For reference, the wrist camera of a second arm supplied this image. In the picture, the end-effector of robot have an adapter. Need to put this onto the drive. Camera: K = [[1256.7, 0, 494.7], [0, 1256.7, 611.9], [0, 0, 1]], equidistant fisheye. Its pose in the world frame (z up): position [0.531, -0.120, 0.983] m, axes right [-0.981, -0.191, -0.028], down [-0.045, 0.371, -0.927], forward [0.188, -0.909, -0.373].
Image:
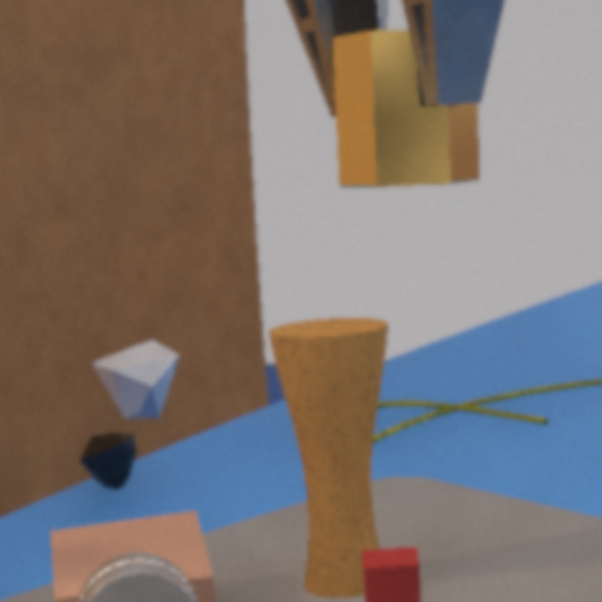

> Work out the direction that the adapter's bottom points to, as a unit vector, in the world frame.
[0.00, 0.00, -1.00]
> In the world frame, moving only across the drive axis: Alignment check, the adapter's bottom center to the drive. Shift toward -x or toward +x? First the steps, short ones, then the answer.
Move to the right ≈ -6.2 mm, along [-0.96, -0.27, 0.00]
Move away from the viewer ≈ 0.2 mm, along [0.27, -0.96, 0.00]
x: -6.2 × -0.96 + 0.2 × 0.27 = 6.0 mm
Answer: +x
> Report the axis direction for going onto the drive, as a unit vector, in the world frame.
[0.00, 0.00, -1.00]
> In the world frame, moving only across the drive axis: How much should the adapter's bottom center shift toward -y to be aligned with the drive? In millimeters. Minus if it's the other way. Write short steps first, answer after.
Move to the right ≈ -6.2 mm, along [-0.96, -0.27, 0.00]
Move away from the viewer ≈ 0.2 mm, along [0.27, -0.96, 0.00]
y: -6.2 × -0.27 + 0.2 × -0.96 = 1.5 mm
Answer: -1.5
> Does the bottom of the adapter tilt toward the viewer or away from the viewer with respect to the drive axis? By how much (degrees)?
0°
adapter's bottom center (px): [409, 183]
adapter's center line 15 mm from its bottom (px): [406, 90]
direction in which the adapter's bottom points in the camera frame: [0.03, 0.93, 0.37]
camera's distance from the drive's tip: 21.5 cm
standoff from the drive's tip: 62.7 mm
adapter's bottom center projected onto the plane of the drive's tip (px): [426, 555]
